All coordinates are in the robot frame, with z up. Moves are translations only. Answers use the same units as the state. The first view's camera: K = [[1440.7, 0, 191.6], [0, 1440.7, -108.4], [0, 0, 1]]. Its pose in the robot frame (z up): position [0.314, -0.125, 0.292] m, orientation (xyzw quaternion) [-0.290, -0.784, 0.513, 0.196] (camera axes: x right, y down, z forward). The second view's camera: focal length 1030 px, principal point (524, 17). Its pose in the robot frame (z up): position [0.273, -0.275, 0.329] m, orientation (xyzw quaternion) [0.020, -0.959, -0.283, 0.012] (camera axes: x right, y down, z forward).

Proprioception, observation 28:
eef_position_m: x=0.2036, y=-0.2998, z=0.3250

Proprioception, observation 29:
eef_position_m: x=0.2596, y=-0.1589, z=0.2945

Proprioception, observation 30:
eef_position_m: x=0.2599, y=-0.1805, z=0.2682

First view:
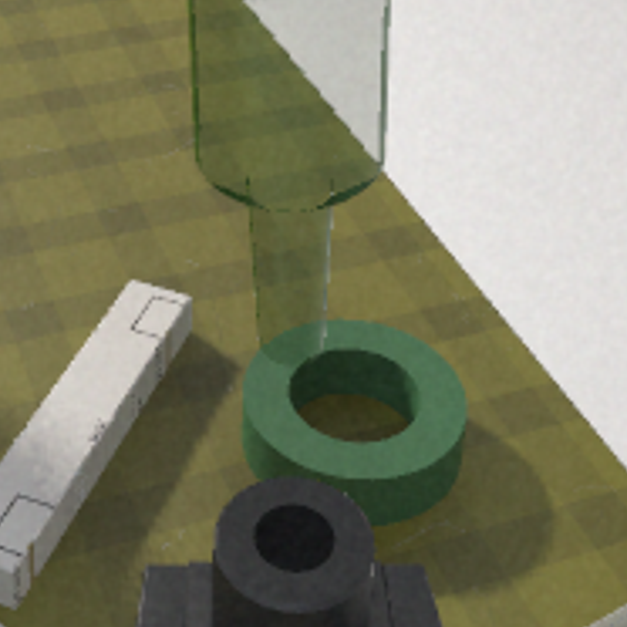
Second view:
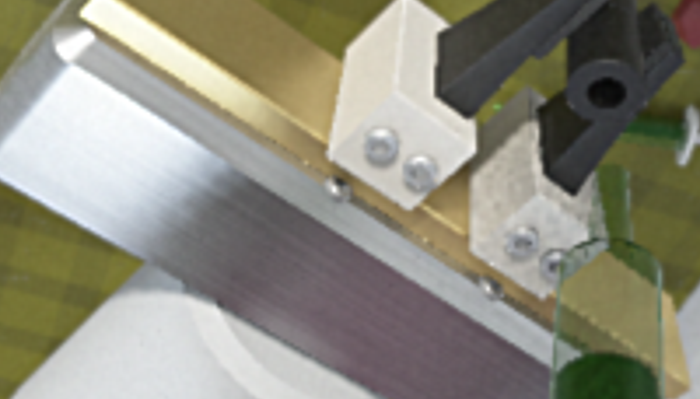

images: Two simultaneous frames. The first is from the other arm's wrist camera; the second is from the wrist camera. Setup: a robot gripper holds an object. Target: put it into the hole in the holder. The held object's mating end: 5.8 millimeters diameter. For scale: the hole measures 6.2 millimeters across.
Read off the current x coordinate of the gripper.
0.2599 m

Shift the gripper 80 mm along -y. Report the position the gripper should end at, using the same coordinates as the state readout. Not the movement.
x=0.2599, y=-0.2605, z=0.2682

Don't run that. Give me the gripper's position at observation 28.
x=0.2036, y=-0.2998, z=0.3250
